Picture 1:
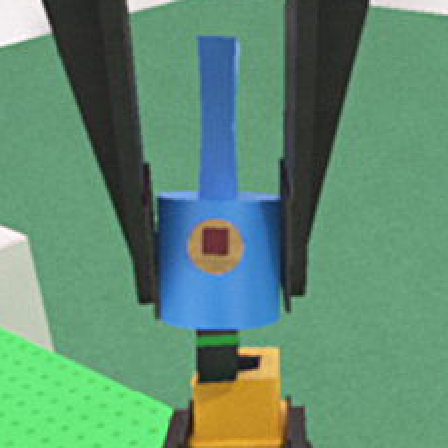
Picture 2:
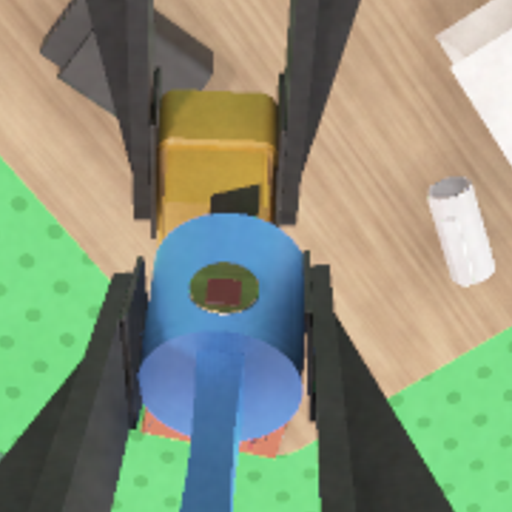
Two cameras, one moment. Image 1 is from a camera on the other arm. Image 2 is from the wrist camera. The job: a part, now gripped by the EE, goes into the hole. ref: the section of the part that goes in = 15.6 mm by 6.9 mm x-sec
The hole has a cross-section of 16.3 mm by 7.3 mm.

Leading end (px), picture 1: [219, 373]
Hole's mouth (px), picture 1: [237, 362]
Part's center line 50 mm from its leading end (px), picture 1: [219, 78]
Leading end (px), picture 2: [235, 220]
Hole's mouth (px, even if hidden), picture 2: [214, 263]
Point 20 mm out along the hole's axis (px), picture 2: [211, 366]
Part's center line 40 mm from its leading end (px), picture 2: [215, 444]
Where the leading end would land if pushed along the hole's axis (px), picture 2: [235, 218]
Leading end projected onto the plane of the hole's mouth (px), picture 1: [219, 375]

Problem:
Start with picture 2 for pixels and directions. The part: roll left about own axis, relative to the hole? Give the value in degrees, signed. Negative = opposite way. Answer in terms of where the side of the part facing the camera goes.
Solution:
1

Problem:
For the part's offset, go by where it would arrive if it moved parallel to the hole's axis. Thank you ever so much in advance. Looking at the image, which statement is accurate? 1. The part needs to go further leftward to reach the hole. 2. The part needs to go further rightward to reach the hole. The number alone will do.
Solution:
1

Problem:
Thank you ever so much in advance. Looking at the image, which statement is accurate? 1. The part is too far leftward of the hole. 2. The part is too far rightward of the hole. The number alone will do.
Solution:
2

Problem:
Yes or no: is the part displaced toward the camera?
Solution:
Yes

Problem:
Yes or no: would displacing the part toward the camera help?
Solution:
No

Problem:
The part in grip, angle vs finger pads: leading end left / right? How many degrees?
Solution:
Right, 3°

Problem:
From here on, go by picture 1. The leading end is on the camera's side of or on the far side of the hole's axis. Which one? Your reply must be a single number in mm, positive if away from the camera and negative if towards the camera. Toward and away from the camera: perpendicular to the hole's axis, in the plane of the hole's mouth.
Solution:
-9.3

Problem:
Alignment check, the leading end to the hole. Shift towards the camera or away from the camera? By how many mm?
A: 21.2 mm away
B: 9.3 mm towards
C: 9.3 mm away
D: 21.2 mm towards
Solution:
C
